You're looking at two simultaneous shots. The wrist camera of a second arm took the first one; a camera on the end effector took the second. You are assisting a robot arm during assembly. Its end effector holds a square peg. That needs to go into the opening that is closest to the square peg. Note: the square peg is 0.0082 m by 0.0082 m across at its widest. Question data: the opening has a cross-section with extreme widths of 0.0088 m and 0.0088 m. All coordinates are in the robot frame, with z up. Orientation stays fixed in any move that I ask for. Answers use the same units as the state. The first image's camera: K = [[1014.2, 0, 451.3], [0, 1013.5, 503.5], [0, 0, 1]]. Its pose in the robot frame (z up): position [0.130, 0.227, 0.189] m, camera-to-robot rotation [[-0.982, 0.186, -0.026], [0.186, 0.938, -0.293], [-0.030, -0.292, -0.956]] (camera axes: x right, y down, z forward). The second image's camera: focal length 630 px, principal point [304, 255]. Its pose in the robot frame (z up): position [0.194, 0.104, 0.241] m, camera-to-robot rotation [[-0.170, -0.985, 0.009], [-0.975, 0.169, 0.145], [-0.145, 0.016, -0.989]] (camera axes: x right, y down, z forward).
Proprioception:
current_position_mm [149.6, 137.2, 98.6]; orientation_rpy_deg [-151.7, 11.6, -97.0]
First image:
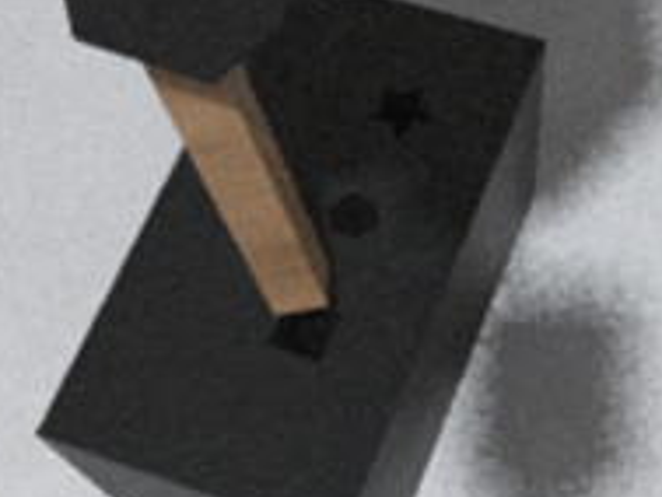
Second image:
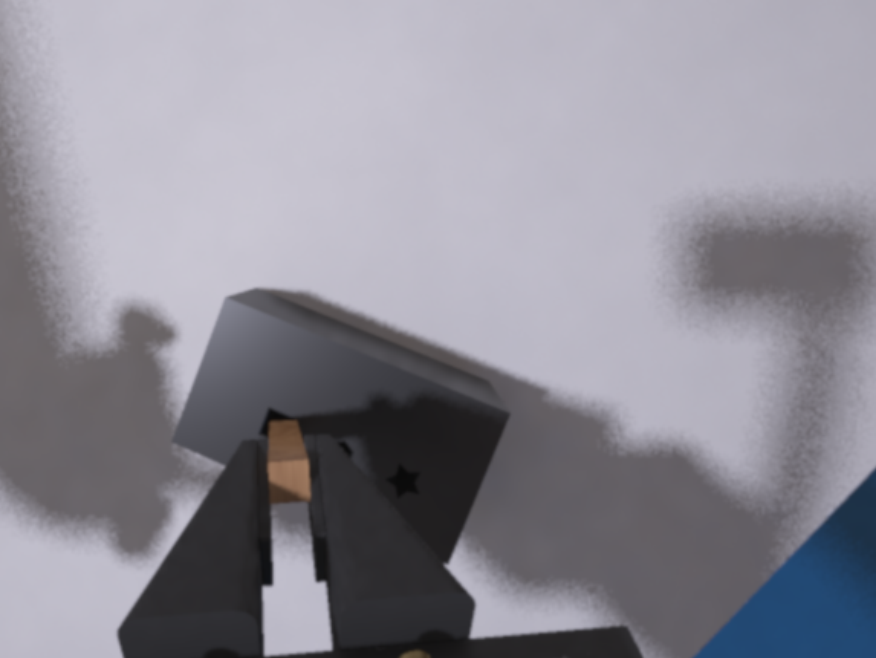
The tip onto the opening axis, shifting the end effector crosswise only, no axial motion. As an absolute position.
[150.7, 140.3, 98.6]
